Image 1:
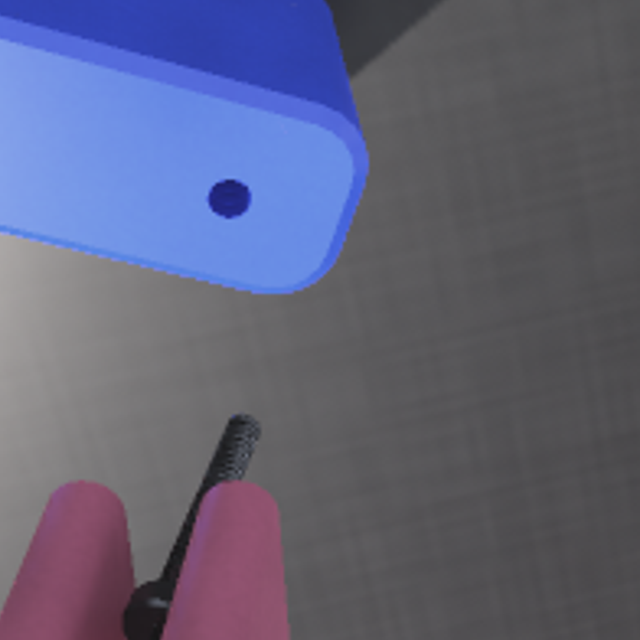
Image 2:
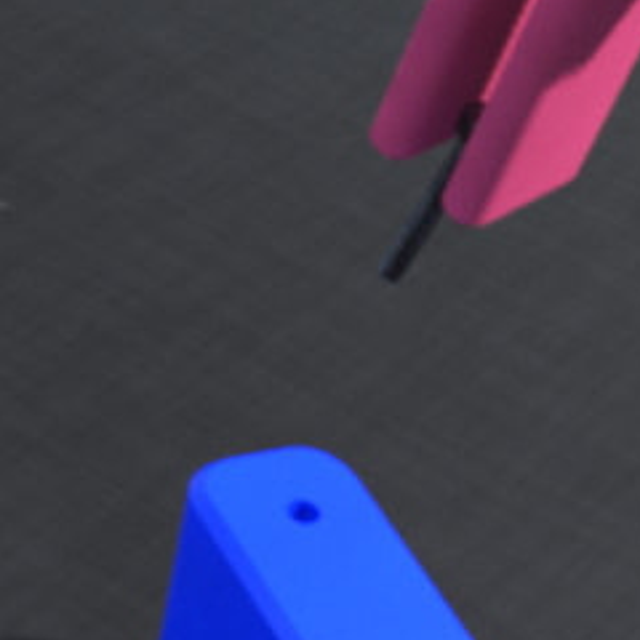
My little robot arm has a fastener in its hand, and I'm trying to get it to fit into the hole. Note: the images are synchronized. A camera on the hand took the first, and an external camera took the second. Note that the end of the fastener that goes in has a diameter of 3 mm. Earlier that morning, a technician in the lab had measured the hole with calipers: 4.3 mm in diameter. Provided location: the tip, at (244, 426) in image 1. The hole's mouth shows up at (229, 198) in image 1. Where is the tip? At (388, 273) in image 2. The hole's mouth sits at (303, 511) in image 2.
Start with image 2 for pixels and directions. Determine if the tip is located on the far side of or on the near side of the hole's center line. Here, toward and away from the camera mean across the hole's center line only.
far side

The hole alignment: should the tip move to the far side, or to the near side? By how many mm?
4.2 mm to the near side

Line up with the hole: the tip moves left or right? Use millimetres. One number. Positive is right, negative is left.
-3.4

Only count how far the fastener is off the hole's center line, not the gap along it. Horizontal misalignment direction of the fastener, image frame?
right

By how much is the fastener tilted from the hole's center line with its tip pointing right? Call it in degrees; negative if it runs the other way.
-14.8

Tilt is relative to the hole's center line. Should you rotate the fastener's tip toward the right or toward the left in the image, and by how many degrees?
Toward the right, 14.8°

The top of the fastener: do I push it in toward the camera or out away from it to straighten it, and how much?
Out away from the camera, 8.0 degrees
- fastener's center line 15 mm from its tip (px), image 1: (197, 539)
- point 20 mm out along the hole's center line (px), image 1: (238, 295)
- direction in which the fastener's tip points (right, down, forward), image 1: [0.10, -0.49, 0.86]
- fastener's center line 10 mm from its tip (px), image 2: (426, 215)
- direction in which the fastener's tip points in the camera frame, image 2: [-0.36, 0.54, 0.76]
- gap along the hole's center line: 33.5 mm
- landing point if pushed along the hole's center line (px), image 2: (335, 497)
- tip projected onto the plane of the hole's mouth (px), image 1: (229, 246)

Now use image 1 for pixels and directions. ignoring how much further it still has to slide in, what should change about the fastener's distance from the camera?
make it closer
